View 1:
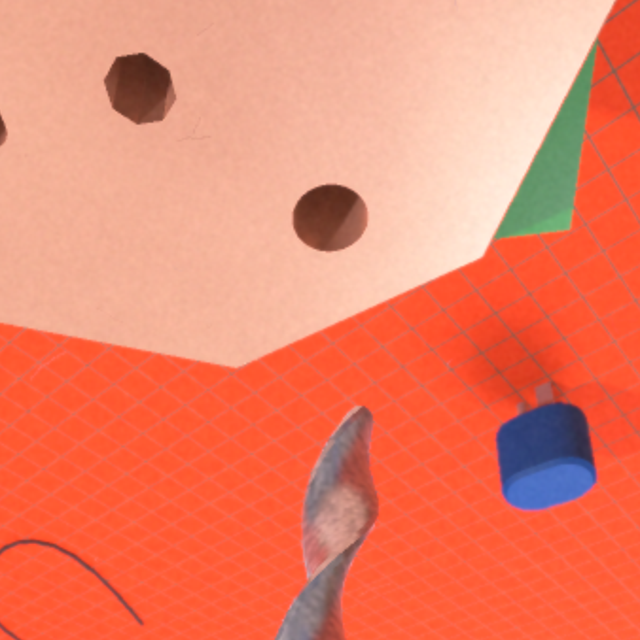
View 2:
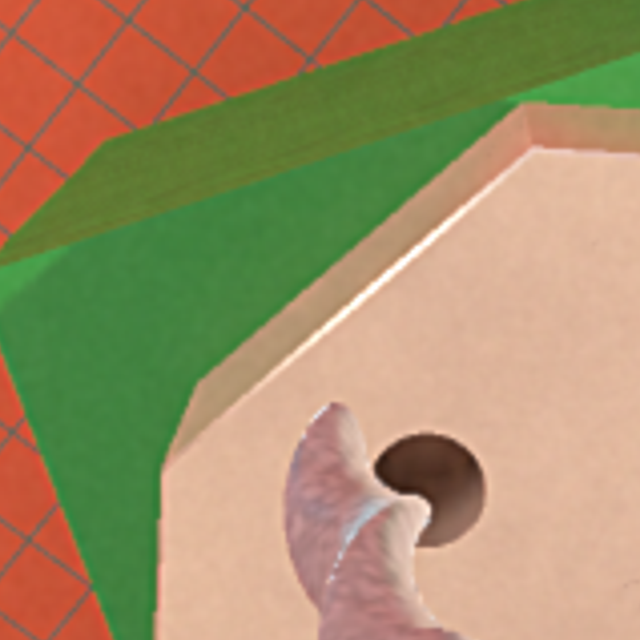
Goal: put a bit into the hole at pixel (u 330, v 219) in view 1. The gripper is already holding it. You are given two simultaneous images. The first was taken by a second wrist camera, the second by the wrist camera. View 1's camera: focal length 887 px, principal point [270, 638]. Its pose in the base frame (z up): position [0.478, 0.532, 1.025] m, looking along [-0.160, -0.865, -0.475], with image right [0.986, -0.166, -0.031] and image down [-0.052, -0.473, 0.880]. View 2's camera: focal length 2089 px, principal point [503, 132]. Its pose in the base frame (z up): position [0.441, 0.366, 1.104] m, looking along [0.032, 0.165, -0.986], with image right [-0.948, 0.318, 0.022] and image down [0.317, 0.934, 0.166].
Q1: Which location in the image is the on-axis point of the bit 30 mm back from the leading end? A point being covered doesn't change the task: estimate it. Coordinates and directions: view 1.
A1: [326, 581]
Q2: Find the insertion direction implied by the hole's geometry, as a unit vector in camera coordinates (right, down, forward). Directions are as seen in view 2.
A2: [-0.02, -0.17, 0.99]
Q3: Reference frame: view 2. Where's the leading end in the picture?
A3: [338, 466]
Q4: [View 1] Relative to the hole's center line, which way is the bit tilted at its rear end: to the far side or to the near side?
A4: Near side
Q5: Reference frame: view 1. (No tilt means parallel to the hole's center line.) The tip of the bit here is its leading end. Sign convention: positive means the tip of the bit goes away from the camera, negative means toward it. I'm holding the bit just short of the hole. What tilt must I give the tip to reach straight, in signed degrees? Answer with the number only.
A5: -2
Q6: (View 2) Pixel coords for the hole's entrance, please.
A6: [426, 490]
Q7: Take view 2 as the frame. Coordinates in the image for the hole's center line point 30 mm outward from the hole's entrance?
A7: [422, 601]
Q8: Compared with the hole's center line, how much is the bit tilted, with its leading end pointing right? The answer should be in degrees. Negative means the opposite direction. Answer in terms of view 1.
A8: +9
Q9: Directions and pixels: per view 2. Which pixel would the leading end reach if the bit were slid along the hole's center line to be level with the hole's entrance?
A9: [355, 364]
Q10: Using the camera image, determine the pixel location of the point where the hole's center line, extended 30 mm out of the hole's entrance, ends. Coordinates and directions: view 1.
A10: [330, 349]
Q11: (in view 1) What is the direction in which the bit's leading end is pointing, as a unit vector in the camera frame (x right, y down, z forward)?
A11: [0.19, -0.86, 0.48]
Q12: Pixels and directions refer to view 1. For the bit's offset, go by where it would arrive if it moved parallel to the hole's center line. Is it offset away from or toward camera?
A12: Away
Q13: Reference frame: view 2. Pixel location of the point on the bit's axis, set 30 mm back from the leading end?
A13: [379, 590]
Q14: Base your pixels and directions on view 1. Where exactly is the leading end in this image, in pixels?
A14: [355, 430]
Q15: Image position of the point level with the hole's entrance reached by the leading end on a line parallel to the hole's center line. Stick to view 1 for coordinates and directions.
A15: [353, 292]
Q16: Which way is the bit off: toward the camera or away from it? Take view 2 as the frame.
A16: Toward the camera, 13 mm.
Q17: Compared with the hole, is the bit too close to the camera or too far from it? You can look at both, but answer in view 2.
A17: Too close
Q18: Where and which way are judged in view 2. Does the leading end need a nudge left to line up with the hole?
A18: No
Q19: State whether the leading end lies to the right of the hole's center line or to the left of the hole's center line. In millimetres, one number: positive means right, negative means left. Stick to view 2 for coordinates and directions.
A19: -9
